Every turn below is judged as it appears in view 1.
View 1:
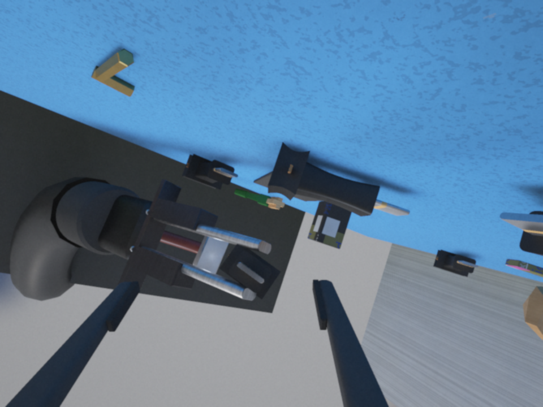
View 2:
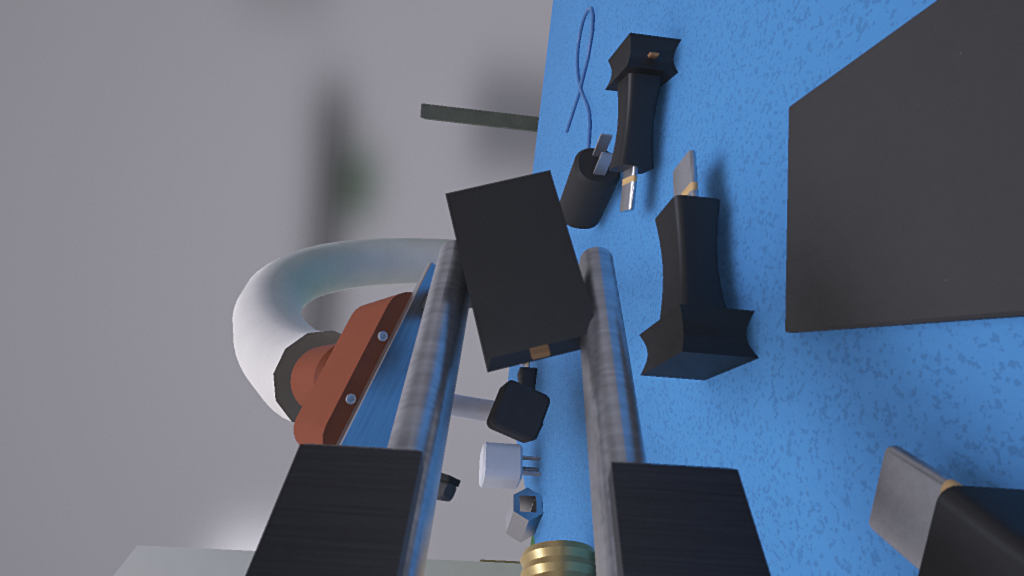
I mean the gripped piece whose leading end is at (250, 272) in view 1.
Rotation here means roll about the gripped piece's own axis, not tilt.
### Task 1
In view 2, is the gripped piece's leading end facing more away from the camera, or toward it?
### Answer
Away
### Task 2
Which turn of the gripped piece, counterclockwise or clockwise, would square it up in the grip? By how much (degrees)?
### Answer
Counterclockwise, 17°
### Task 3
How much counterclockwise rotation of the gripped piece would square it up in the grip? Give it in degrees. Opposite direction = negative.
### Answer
17
